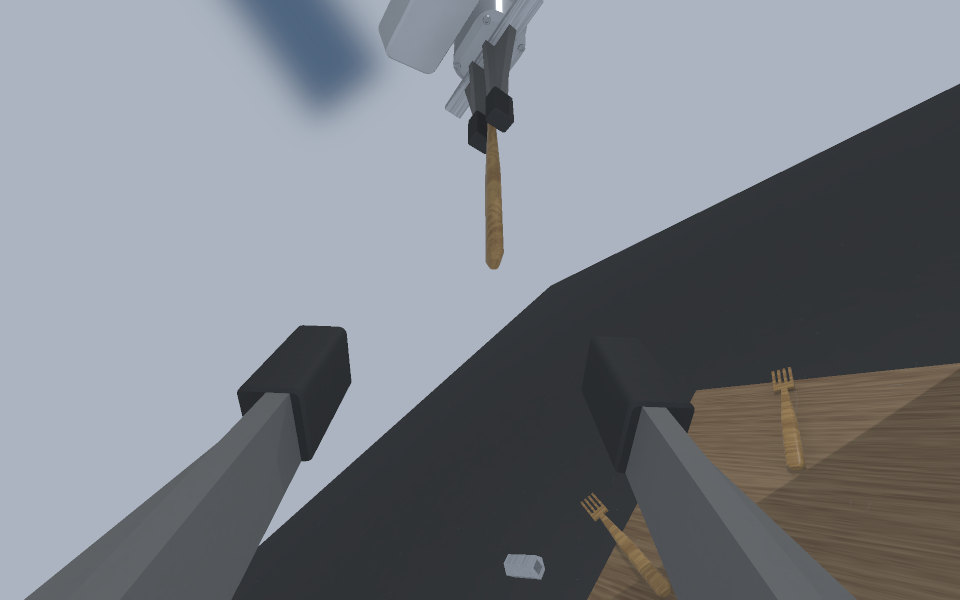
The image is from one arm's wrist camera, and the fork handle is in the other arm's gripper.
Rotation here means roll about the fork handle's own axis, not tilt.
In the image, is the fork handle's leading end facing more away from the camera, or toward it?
toward

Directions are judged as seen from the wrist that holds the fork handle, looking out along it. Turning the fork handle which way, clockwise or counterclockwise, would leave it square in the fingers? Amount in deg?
counterclockwise, 27.1°
